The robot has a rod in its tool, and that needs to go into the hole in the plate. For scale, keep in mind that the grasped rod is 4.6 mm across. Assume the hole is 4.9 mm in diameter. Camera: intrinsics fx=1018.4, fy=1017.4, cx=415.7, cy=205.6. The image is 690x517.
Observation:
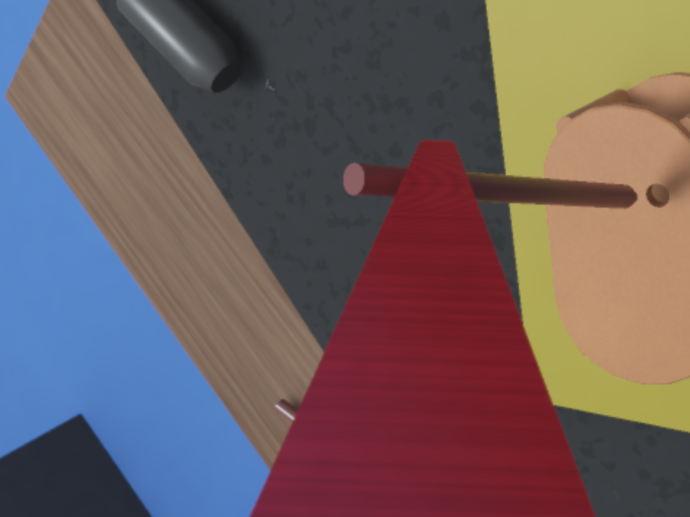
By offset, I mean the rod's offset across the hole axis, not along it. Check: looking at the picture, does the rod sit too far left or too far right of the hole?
Too far left
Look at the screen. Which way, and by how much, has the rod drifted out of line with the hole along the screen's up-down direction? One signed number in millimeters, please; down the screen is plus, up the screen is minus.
-1.8 mm
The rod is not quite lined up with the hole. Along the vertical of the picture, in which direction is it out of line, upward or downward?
Upward
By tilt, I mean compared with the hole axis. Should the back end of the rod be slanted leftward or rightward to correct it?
It should be slanted rightward.
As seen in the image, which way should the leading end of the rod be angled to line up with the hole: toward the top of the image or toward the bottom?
top
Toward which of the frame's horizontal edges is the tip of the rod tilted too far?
Toward the bottom edge
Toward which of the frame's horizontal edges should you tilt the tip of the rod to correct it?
Toward the top edge
